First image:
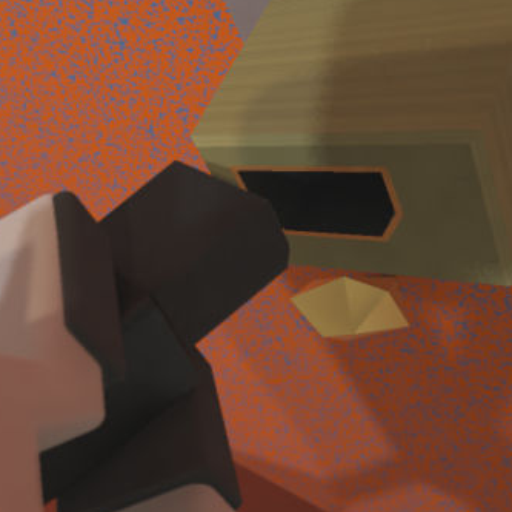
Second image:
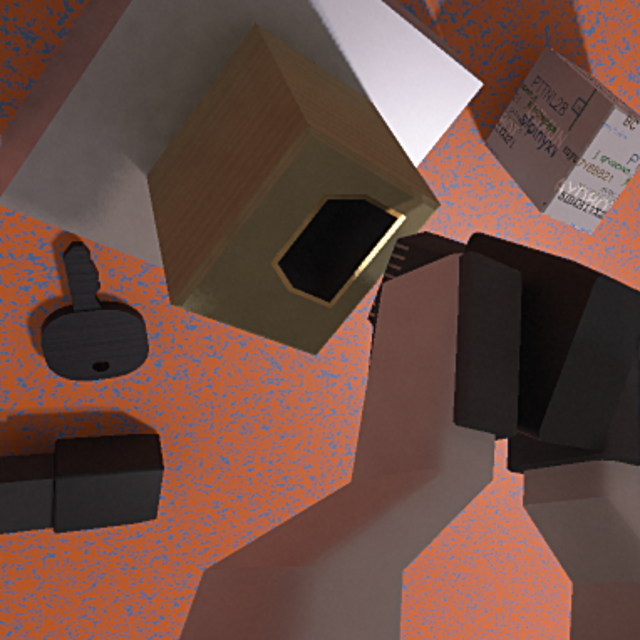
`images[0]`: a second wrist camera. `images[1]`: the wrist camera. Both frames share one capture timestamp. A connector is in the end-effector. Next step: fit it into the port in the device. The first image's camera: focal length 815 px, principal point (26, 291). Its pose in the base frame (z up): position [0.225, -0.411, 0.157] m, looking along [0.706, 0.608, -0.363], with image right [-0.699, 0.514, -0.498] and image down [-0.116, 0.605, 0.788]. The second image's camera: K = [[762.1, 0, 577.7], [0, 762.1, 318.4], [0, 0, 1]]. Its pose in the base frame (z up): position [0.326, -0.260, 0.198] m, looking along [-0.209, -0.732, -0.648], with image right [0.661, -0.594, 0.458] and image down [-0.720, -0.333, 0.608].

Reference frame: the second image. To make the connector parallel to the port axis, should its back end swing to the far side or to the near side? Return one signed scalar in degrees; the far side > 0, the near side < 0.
10
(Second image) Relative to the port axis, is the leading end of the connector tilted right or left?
Left
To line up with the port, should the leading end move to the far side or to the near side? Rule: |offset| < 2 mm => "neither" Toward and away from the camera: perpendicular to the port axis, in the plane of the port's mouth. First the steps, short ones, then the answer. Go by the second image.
The second image: leading end at (410, 288), port at (334, 246)
The first image: leading end at (237, 214), port at (318, 203)
Let g be the gap along the axis, d the offset away from the second image's camera, and s the offset to the right in the second image
s ≈ 8.5 mm
In the second image it looks 11.3 mm out along the axis: 0.59 g + 0.81 d - 0.04 s = 11.3
In the first image it looks 5.3 mm out along the axis: 0.81 g - 0.59 d + 0.01 s = 5.3
Solving: g = 11.0 mm, d = 6.3 mm
Answer: Near side
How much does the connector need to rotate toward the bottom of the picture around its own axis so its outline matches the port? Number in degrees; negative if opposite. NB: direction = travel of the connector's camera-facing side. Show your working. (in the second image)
Across its leading end, its midline runs from (389, 343) to (430, 232)
Matched to the port, that would run from (385, 341) to (434, 234)
So it's rolled about 5° toward the bottom of the picture
Answer: -5
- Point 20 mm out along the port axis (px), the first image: (262, 317)
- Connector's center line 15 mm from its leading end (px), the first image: (150, 285)
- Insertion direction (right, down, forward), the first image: [0.50, -0.79, 0.36]
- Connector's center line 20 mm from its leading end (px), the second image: (485, 319)
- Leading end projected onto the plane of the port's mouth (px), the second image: (391, 253)
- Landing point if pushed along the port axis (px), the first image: (270, 153)
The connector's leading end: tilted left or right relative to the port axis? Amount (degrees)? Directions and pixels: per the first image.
22° right
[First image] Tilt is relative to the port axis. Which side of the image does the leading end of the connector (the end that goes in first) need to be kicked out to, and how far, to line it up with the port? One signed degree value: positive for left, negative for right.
22°
